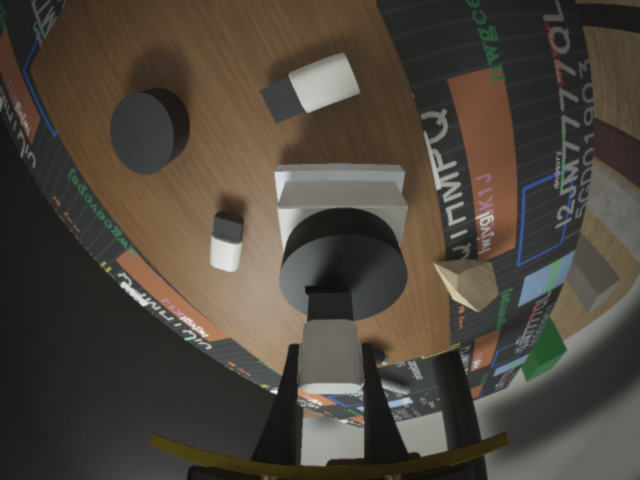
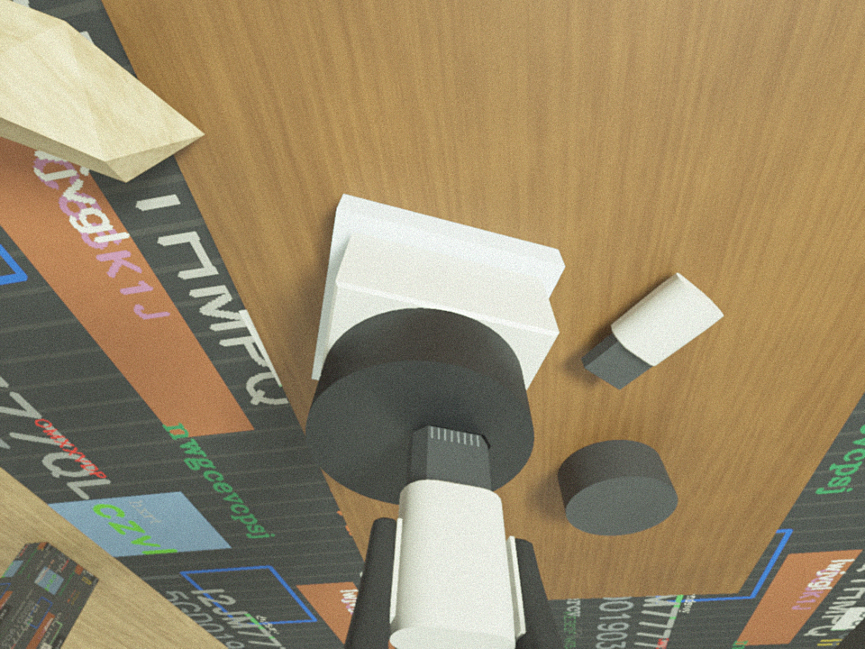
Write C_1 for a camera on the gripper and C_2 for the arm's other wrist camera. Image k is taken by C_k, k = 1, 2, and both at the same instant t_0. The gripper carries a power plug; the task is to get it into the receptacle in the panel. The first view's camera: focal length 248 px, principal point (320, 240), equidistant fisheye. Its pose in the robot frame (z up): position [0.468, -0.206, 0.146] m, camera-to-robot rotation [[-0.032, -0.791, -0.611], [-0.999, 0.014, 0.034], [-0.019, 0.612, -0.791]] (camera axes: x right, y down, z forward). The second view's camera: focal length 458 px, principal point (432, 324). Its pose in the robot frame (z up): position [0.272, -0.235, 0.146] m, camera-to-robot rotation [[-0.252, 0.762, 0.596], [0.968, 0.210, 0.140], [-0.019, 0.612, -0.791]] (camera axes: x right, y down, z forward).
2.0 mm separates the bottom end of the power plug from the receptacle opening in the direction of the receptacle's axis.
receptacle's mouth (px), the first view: (326, 292)
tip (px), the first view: (330, 298)
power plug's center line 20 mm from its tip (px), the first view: (330, 332)
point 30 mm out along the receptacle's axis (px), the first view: (326, 344)
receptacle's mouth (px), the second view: (453, 441)
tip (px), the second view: (449, 440)
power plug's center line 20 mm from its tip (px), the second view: (450, 509)
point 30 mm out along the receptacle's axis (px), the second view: (455, 548)
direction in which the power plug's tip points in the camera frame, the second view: [0.02, -0.61, 0.79]
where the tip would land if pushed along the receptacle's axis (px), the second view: (449, 434)
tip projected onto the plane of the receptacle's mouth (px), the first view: (329, 295)

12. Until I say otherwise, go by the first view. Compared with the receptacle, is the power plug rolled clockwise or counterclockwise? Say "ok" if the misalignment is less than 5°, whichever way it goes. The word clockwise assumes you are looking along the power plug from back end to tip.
ok

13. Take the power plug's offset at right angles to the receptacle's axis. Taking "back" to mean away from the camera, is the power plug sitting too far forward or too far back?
too far back

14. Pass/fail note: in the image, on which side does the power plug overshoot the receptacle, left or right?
Right

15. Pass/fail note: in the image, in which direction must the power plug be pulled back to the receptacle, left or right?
Left

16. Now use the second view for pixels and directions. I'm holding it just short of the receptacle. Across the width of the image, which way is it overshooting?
To the left.

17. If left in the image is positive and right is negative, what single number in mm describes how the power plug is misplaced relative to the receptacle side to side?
+0.9 mm
